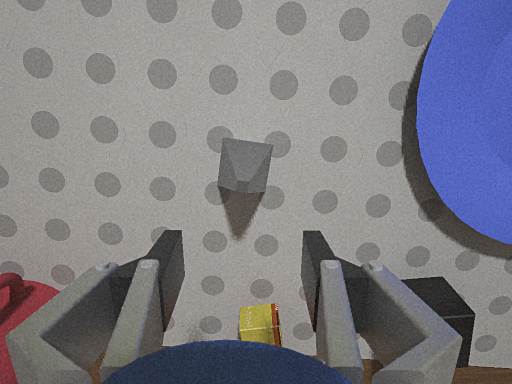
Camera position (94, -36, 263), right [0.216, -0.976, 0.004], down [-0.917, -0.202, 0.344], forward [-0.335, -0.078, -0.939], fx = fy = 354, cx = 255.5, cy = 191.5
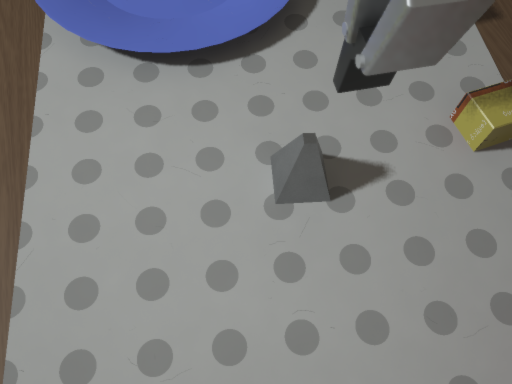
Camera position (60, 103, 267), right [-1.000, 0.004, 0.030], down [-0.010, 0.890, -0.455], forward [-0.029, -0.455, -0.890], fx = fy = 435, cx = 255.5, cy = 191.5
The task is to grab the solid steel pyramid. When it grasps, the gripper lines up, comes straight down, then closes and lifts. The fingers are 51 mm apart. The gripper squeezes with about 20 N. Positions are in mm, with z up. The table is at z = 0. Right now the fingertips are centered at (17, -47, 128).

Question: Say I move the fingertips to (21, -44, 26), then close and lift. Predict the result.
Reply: It's held firmly, and lifts cleanly.

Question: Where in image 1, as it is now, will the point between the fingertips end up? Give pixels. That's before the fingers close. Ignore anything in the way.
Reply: (244, 174)

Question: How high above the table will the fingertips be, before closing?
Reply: 26 mm
